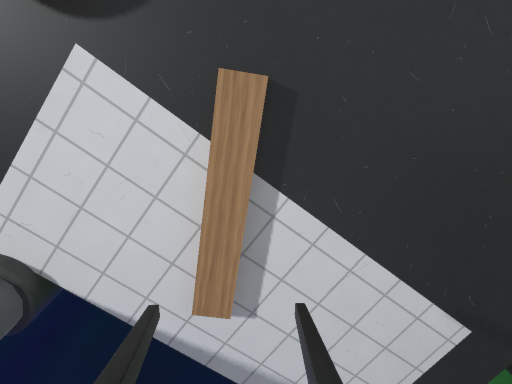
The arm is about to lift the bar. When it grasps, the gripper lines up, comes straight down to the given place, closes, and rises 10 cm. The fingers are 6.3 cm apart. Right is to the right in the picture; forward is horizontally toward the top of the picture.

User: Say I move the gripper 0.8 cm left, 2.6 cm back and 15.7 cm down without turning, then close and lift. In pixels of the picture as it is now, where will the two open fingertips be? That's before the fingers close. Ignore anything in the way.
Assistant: [199, 225] and [262, 225]

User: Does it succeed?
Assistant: Yes

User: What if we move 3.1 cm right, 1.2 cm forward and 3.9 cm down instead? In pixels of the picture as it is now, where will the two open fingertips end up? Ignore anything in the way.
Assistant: [230, 246] and [338, 245]

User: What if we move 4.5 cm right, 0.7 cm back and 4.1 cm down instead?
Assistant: [254, 274] and [358, 273]

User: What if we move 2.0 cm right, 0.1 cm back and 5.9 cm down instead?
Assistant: [215, 250] and [311, 250]

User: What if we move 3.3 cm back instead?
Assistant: [165, 366] and [292, 364]

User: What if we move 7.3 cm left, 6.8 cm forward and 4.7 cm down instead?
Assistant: [35, 148] and [153, 148]

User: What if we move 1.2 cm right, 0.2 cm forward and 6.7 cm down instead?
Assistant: [204, 241] and [297, 240]

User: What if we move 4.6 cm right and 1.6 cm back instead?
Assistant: [259, 336] and [388, 334]
